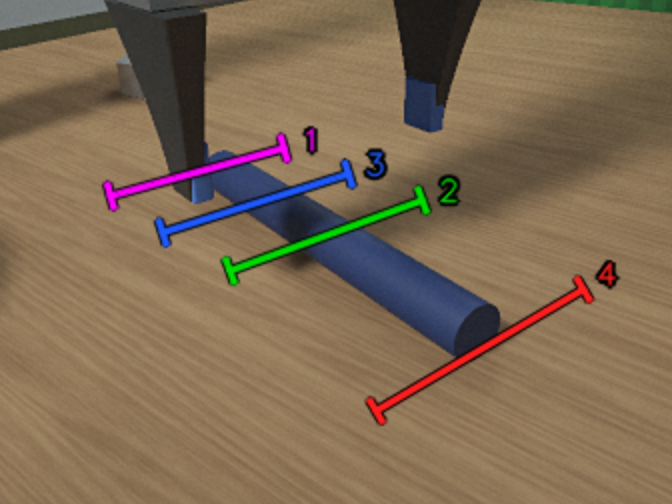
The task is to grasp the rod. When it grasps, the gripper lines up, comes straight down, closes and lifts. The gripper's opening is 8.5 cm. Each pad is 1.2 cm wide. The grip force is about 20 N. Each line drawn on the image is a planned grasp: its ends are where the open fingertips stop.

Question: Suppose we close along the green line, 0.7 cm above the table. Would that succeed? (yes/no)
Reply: yes
